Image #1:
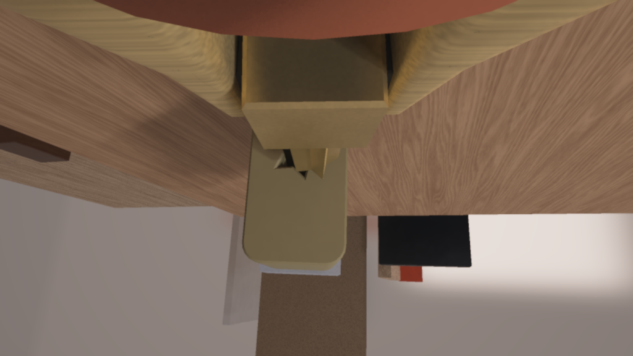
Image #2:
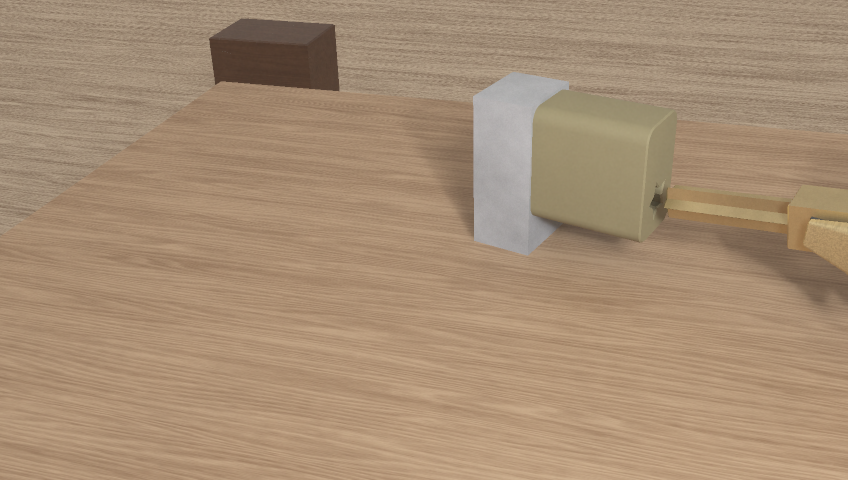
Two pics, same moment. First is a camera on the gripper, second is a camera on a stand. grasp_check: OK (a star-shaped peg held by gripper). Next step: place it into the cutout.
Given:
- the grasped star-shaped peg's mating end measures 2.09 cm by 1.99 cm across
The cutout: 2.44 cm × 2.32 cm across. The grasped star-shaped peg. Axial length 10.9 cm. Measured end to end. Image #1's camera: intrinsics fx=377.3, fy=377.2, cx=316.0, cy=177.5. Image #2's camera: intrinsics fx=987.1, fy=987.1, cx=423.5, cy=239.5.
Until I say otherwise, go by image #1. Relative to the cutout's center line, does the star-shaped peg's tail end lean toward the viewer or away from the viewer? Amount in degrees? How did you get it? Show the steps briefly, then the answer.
If it were straight, the star-shaped peg would be seen about 19° from end-on
It's seen about 12° from end-on
Its tail end leans 19 - 12 = 7° toward the viewer, so its tip points away from the viewer
Final answer: Toward, 7°
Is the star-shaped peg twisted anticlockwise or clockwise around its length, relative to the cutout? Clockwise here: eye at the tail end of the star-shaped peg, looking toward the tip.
Anticlockwise
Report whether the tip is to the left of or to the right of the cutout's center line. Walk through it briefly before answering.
Tip at (315, 158), cutout at (297, 153)
Gap along the axis ≈ 10.4 mm
Pushed straight in, it lands at (315, 165)
Its miss has a component of 16.4 px to the right
Scale that way ≈ 1.97 px/mm
Offset = 16.4 / 1.97 = 8.3 mm
Final answer: Right
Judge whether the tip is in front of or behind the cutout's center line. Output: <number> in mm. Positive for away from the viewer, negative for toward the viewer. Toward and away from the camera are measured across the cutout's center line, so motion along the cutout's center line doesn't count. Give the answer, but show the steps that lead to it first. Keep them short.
Image #1: tip at (315, 158), cutout at (297, 153)
Image #2: tip at (668, 199), cutout at (657, 198)
Let g be the gap along the axis, d the offset away from image #1's camera, and s the offset to the right in image #1
s ≈ 8.3 mm
In image #1 it looks -3.5 mm out along the axis: 0.33 g + 0.94 d - 0.06 s = -3.5
In image #2 it looks 6.8 mm out along the axis: 0.96 g + 0.17 d - 0.24 s = 6.8
Solving: g = 10.4 mm, d = -6.8 mm
Final answer: -6.8
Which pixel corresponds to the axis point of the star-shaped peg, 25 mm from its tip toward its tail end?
(315, 145)
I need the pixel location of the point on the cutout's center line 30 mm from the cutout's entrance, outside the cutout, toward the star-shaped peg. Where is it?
(294, 130)
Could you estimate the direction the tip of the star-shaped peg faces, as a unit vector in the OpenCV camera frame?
[0.00, 0.16, 0.99]
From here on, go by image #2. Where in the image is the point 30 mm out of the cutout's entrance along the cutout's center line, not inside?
(703, 209)
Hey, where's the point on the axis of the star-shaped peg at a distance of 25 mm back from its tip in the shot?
(707, 205)
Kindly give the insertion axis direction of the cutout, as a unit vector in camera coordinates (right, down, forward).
[-0.84, -0.24, 0.49]
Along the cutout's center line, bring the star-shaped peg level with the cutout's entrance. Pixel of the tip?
(652, 196)
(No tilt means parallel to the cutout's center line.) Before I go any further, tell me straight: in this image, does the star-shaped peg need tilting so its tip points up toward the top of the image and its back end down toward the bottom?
Yes
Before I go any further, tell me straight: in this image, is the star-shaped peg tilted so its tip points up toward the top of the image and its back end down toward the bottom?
No
